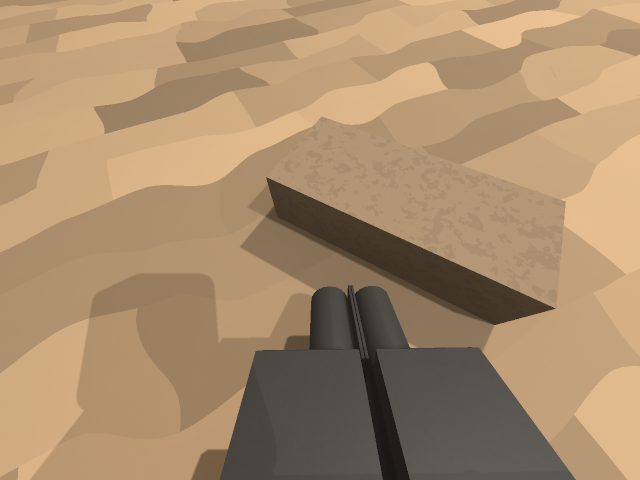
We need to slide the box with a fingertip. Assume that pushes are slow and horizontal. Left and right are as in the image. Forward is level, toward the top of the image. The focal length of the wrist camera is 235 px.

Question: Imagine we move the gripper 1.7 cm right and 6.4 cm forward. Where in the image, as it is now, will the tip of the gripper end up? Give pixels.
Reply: (375, 176)

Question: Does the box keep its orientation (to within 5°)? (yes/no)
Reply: no

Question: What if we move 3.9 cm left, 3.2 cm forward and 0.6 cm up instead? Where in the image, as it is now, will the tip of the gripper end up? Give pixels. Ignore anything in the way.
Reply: (247, 226)

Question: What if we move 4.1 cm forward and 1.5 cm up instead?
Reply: (346, 192)
